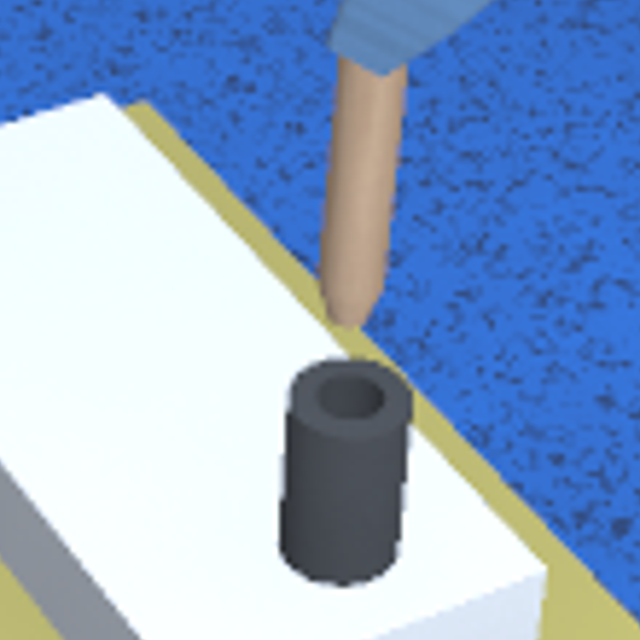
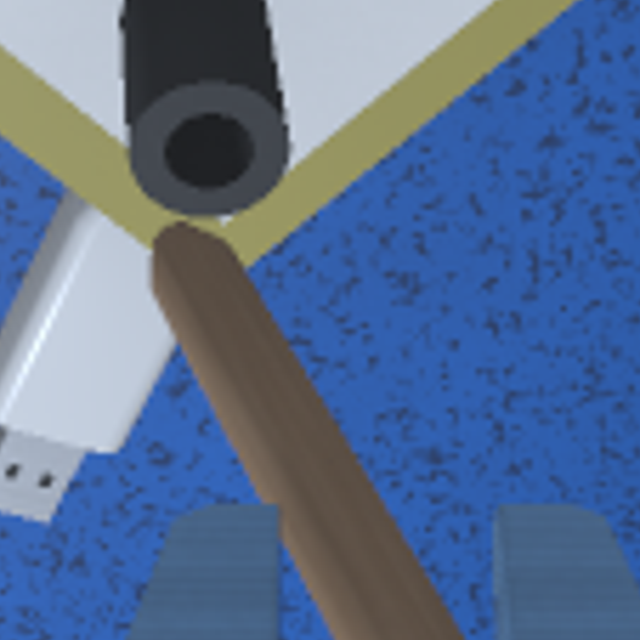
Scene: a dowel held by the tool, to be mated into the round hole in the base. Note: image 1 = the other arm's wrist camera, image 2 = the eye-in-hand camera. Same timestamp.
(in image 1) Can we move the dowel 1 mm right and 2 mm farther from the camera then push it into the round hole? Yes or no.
No. Swing the dowel's rear end 15 degrees closer to the camera, pivoting on its tip. Then make that move, and slide it straight in.

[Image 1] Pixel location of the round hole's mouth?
(350, 397)

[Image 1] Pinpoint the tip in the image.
(346, 319)

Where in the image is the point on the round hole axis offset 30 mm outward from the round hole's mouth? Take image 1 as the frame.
(376, 85)

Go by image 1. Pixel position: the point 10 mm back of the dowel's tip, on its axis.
(359, 199)

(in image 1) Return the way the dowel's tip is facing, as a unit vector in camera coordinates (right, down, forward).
[-0.09, 0.88, 0.47]

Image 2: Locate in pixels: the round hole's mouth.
(209, 151)

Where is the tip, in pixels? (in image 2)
(176, 242)

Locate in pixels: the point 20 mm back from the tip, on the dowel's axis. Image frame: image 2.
(298, 460)

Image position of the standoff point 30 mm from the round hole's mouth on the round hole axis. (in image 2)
(248, 485)

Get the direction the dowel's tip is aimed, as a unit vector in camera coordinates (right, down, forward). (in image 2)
[-0.35, -0.56, 0.75]

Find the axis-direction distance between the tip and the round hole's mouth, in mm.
10

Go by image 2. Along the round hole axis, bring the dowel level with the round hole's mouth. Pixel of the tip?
(167, 148)

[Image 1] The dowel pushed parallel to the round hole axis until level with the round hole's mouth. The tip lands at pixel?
(339, 416)

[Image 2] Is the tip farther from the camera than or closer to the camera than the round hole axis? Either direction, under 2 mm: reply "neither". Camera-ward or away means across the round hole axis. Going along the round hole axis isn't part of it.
neither

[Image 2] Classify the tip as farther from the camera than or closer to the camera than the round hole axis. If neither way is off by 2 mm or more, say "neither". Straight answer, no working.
neither
